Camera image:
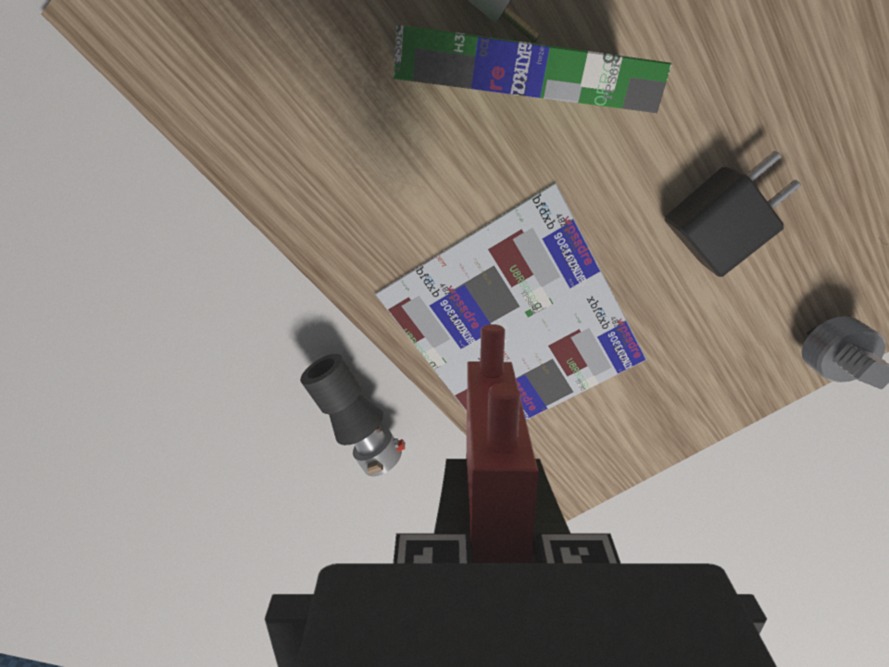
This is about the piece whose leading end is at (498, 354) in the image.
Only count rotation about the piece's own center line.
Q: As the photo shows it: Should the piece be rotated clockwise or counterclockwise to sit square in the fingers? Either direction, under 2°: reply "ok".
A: ok
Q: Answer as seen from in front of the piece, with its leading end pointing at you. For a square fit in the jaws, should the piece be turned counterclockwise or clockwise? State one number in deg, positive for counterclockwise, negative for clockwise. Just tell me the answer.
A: +1.2
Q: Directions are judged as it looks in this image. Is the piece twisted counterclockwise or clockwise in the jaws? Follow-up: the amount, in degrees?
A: clockwise, 1.2°
